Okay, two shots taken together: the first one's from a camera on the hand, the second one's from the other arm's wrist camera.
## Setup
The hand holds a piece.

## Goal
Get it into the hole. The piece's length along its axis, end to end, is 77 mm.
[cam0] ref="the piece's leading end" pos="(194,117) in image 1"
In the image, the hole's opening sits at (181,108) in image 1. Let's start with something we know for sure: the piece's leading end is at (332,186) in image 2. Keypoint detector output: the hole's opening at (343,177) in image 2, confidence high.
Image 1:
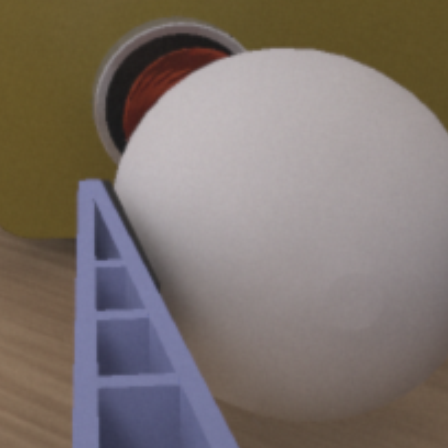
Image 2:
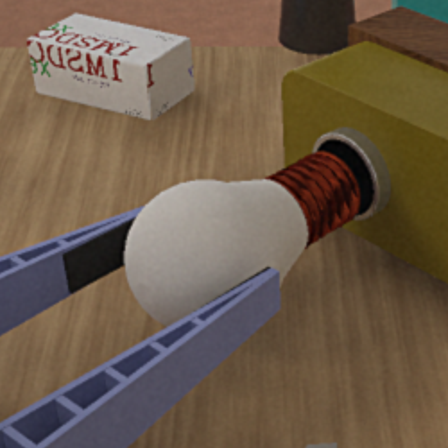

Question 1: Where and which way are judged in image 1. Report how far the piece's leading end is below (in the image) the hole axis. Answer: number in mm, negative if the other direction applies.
-0.1
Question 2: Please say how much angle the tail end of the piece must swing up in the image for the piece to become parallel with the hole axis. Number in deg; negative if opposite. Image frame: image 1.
0
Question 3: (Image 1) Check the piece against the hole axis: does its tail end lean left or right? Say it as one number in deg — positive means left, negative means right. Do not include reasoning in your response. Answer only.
-3
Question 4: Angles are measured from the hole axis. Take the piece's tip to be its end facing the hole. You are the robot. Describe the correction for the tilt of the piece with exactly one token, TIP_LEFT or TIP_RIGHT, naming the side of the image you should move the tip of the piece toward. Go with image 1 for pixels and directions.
TIP_RIGHT
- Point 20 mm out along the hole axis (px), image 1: (200,139)
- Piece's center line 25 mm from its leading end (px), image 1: (230,159)
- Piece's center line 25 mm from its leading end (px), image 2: (279,217)
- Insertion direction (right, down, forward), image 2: [0.62, -0.41, 0.67]
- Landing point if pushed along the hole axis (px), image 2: (346,179)
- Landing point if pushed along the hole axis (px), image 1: (188,108)
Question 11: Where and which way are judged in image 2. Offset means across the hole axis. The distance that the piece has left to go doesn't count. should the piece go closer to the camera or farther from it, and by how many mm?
farther from the camera, 0.9 mm
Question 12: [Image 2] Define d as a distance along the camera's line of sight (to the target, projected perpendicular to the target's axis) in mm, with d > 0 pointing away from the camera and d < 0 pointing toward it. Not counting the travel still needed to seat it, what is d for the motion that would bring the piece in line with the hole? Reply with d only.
0.9
